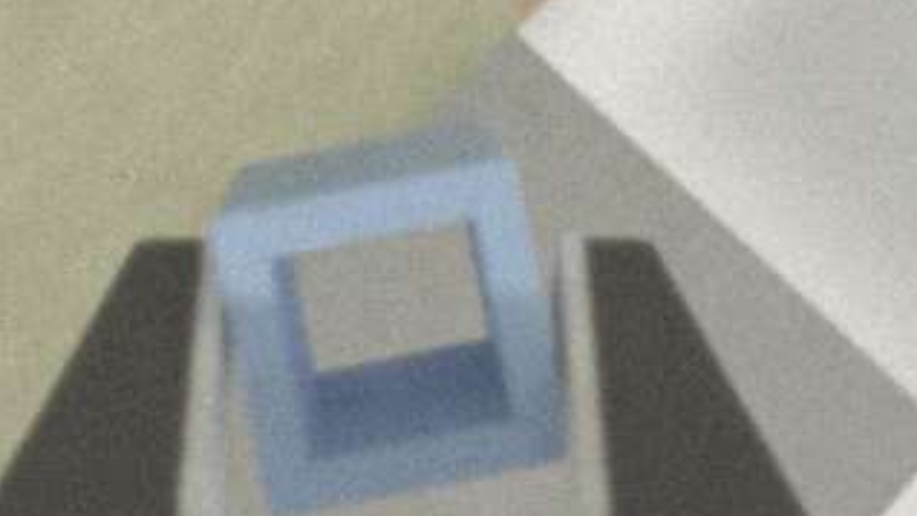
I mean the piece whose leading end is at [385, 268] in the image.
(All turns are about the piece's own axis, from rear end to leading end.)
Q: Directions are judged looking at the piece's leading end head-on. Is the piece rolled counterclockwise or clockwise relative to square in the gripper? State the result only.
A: clockwise
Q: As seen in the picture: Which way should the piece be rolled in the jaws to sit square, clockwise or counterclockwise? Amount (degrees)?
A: clockwise, 11°
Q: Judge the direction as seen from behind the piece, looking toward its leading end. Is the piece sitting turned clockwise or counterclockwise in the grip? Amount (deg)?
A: counterclockwise, 11°
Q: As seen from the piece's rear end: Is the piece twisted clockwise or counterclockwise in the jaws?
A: counterclockwise
